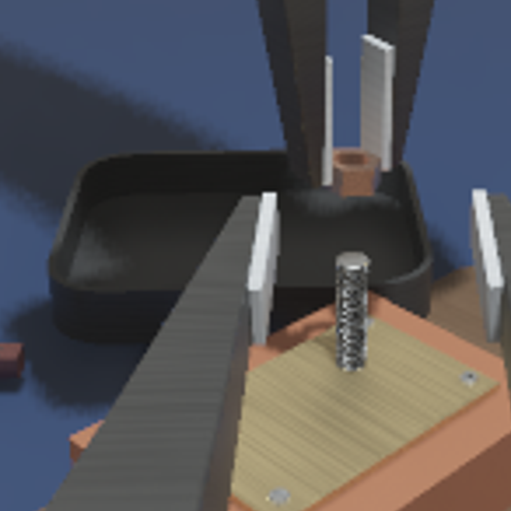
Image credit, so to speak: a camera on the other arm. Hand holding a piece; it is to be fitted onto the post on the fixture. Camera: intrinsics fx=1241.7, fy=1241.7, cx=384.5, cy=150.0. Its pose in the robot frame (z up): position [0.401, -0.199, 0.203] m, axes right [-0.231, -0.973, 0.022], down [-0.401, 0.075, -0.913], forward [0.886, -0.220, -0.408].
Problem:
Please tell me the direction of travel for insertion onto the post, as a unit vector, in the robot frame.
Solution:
[0.00, 0.00, -1.00]
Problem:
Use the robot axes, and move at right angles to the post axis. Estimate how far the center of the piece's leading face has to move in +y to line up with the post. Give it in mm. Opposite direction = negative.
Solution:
-0.7
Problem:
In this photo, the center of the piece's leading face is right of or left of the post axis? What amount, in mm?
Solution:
0.9 mm left
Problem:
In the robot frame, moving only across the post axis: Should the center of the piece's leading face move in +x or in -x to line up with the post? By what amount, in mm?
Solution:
0.9 mm -x
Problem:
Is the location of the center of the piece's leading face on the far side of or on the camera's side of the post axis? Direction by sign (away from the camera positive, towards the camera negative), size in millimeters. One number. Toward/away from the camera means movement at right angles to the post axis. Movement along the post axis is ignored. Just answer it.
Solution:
+0.8
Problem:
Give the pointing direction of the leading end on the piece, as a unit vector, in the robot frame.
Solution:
[-0.02, 0.07, -1.00]
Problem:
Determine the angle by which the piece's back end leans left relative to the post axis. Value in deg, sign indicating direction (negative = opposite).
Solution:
-3.5
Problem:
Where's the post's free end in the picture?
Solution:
[352, 259]
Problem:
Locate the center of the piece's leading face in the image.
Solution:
[349, 185]
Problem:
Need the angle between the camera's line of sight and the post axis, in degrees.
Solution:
60.9
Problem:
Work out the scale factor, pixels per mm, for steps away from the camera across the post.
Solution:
2.0
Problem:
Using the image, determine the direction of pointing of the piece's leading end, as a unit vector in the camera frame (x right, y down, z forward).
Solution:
[-0.08, 0.92, 0.37]
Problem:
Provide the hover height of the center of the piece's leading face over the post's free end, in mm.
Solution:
19.3
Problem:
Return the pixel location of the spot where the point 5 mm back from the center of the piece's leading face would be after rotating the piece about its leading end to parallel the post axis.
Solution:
[349, 166]
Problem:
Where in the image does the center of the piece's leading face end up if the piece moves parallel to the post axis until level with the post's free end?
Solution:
[348, 257]
